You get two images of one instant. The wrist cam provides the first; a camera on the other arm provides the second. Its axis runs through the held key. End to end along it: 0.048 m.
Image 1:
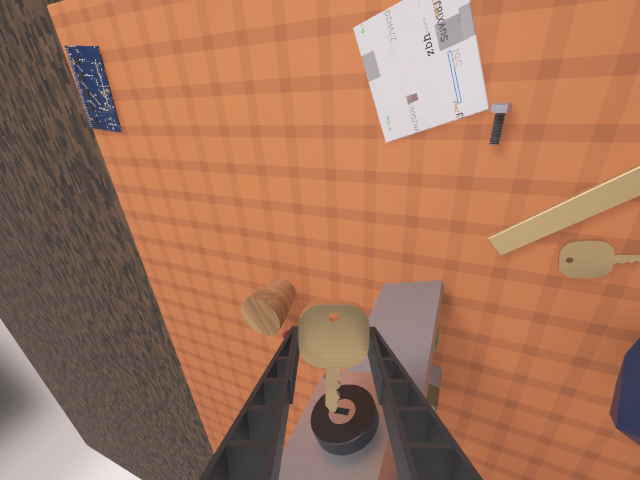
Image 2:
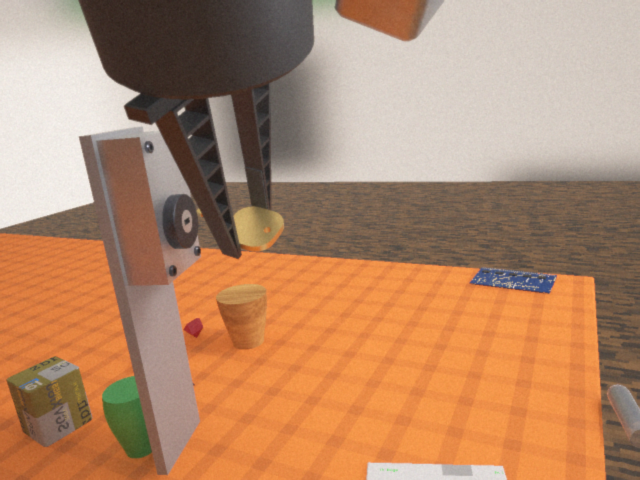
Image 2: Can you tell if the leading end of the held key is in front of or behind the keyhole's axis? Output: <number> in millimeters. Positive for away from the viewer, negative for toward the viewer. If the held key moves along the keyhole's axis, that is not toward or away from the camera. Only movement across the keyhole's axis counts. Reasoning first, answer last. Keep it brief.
Image 2: leading end at [197, 211], keyhole at [187, 221]
Image 1: leading end at [333, 409], keyhole at [341, 411]
Let g be the gap along the axis, d the offset away from image 2's camera, and s the offset downward in image 2
s ≈ -4.9 mm
In image 2 it looks 5.8 mm out along the axis: 0.9 g + 0.43 d = 5.8
In image 1 it looks -3.1 mm across the axis (right is positive): -0.58 d + 0.82 s = -3.1
Solving: g = 7.2 mm, d = -1.6 mm
Answer: -1.6
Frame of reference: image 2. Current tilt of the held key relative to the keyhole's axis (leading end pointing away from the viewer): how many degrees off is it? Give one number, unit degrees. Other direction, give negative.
11
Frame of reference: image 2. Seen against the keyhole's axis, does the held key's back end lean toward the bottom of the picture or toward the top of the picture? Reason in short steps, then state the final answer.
Leading end at [197, 211]
30 mm back along its center line: [246, 226]
If it were straight, that would be at [252, 208]
The difference has a component of 17.1 px toward the bottom of the picture
At about 1.96 px/mm, that's 17.1 / 1.96 = 8.7 mm
Its back end leans asin(8.7 / 30) = 17° that way, so its leading end points toward the top of the picture
Answer: Down
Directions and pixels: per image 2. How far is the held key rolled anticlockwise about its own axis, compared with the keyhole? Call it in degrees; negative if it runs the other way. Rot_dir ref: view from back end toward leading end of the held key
26
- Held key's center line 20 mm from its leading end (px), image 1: [333, 367]
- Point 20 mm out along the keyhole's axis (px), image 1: [327, 376]
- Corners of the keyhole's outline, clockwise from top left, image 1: [336, 407], [350, 409], [347, 415], [333, 413]
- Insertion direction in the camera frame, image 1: [0.33, 0.89, 0.32]
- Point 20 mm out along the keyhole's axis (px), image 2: [222, 219]
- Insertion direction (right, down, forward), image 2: [-0.98, 0.04, 0.18]
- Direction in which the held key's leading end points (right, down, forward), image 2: [-0.91, -0.27, 0.33]
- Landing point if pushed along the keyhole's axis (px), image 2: [185, 212]
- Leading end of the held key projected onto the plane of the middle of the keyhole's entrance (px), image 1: [338, 421]
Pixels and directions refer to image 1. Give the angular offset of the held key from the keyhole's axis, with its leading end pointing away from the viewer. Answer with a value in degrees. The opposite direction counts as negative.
-1
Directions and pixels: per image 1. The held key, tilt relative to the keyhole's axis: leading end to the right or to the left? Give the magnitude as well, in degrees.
20° left
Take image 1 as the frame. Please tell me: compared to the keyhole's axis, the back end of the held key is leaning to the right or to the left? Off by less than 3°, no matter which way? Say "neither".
Right
